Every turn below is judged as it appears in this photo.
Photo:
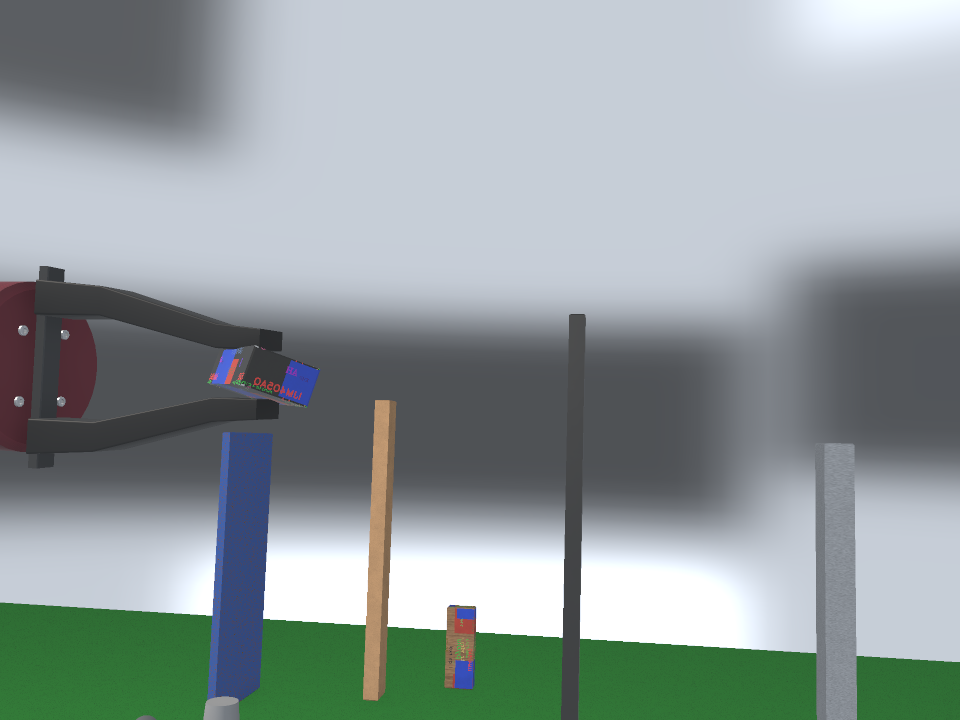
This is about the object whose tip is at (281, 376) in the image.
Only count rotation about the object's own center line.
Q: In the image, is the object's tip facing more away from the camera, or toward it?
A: Toward
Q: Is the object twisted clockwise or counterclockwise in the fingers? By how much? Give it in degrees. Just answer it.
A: 17° clockwise
